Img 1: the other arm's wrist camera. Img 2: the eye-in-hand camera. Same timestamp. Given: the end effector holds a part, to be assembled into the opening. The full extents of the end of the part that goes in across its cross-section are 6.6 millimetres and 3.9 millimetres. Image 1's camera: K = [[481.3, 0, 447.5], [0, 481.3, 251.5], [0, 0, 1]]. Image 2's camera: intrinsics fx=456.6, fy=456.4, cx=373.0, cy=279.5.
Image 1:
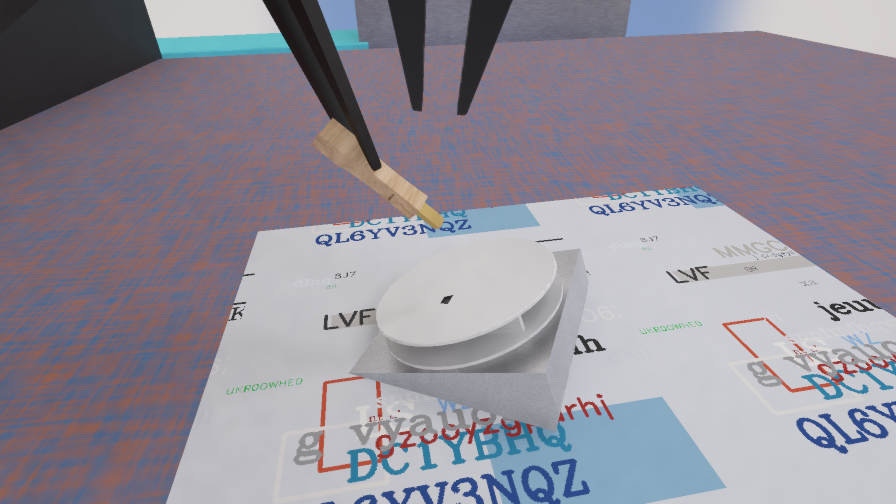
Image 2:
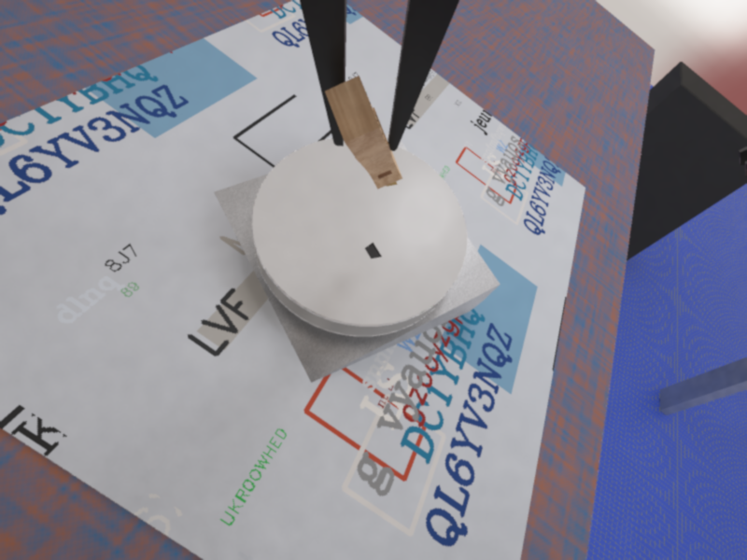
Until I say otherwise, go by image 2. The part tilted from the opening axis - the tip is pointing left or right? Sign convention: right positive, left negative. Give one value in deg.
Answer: 11
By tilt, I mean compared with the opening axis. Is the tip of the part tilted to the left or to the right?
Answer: The tip is tilted to the right.
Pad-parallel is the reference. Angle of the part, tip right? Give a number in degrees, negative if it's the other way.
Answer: 12
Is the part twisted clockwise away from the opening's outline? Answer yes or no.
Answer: Yes
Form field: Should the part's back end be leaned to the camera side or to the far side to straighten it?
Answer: The back end should be leaned 28° to the far side.
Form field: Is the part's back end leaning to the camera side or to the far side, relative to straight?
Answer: The back end leans 28° to the camera side.
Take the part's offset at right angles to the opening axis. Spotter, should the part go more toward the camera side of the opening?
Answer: Yes
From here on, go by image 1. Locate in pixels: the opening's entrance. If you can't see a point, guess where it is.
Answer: (446, 299)
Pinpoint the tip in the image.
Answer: (440, 225)
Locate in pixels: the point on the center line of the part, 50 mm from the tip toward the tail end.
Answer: (352, 155)
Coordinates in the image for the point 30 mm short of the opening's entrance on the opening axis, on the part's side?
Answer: (424, 245)
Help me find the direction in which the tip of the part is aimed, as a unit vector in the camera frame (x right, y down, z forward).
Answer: [0.76, 0.59, 0.27]
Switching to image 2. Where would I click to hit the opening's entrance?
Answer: (372, 251)
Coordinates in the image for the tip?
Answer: (389, 179)
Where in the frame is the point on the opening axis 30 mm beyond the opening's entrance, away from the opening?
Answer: (386, 212)
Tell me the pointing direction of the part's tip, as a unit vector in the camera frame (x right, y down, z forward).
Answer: [0.16, 0.01, 0.99]
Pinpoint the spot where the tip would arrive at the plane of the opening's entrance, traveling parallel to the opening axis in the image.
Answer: (373, 228)
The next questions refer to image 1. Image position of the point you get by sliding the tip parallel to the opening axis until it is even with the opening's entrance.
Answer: (464, 287)
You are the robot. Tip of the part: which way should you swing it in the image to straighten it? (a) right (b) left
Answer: b
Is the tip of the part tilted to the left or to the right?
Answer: The tip is tilted to the right.
